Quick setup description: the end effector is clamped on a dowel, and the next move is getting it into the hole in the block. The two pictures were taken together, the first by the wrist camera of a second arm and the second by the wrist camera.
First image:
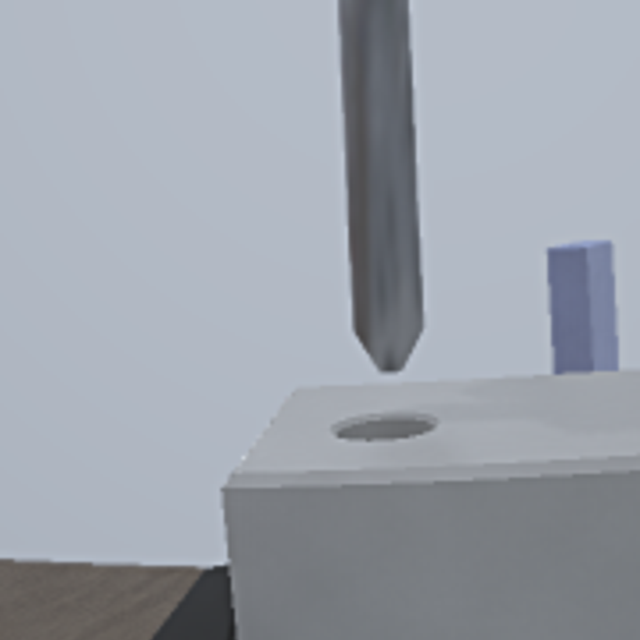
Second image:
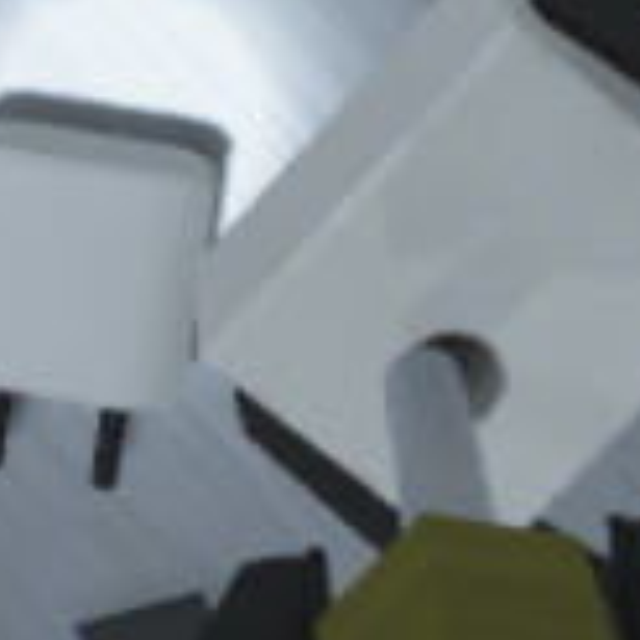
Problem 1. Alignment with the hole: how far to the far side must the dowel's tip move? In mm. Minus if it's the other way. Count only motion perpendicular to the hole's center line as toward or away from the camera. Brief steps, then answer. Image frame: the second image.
The second image: tip at [420, 369], hole at [451, 384]
The first image: tip at [390, 371], hole at [384, 426]
Let g be the gap along the axis, d the offset away from the second image's camera, and s the offset to the right in the second image
s ≈ -1.8 mm
In the second image it looks -1.5 mm out along the axis: 0.4 g + 0.92 d + 0.01 s = -1.5
In the first image it looks 4.2 mm out along the axis: 0.97 g - 0.19 d - 0.17 s = 4.2
Solving: g = 3.4 mm, d = -3.1 mm
=> 3.1
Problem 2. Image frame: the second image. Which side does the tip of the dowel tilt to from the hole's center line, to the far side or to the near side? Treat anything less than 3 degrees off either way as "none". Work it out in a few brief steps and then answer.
Tip at [420, 369]
30 mm back along its center line: [451, 534]
If it were straight, that would be at [472, 563]
The difference has a component of 33.0 px to the near side
At about 15.24 px/mm, that's 33.0 / 15.24 = 2.2 mm
Its tail end leans asin(2.2 / 30) = 4° that way, so its tip points to the far side
=> far side
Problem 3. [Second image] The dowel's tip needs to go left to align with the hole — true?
no
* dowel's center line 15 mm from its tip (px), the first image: [381, 176]
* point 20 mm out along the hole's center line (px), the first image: [363, 162]
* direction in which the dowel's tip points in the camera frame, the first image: [0.05, 0.99, -0.09]
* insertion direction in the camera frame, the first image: [0.08, 1.00, -0.02]
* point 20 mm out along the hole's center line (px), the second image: [486, 504]
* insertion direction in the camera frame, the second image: [-0.08, -0.13, 0.99]
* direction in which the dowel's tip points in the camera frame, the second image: [-0.05, -0.07, 1.00]
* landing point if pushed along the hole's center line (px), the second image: [416, 351]
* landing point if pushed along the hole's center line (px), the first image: [394, 413]
